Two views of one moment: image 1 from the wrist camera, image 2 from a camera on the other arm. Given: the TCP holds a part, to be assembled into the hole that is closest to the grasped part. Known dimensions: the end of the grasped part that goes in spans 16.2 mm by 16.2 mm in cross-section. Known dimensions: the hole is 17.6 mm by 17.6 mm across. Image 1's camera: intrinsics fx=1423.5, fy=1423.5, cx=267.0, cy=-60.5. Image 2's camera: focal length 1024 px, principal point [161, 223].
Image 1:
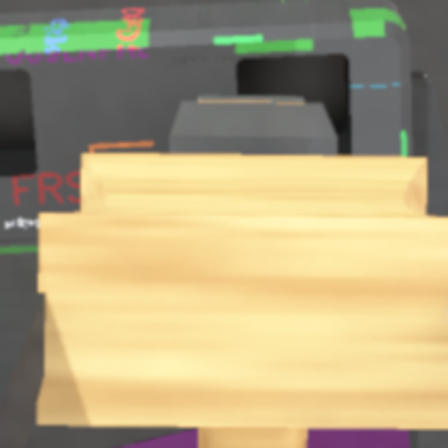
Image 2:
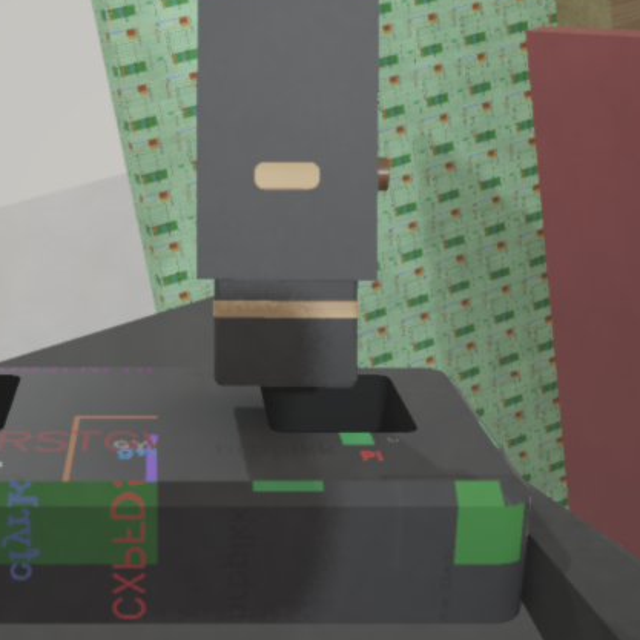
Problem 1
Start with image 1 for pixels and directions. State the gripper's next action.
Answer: Swing the part's tail end 12° farther from the camera, pivoting on its tip. Twist it 4° counterclockwise, as seen from its tail end. Shift the part 7.2 mm right and 3.7 mm closer to the camera. Then slide it straight in.

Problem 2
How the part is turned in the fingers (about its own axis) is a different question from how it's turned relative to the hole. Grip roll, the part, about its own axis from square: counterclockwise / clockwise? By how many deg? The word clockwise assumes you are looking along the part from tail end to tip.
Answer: 0°

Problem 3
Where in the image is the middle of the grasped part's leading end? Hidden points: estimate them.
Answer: [250, 148]

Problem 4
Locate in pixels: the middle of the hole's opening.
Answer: [294, 109]

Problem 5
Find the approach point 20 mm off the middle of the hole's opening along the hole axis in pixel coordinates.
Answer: [300, 158]

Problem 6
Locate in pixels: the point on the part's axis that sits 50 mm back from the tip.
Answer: [252, 216]

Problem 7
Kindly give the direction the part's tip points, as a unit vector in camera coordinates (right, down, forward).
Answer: [-0.02, -0.01, 1.00]

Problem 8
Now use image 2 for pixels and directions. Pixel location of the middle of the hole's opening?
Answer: [333, 401]

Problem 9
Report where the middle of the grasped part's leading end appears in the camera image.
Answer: [281, 374]

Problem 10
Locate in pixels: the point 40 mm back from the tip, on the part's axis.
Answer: [283, 42]

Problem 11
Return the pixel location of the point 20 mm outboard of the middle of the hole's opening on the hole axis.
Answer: [340, 248]

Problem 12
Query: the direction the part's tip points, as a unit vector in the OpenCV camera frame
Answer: [0.00, 1.00, 0.03]

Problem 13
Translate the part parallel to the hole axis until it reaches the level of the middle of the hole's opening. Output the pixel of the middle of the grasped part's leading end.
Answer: [280, 415]

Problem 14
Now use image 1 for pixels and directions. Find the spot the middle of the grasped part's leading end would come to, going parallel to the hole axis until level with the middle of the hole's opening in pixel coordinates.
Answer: [249, 136]
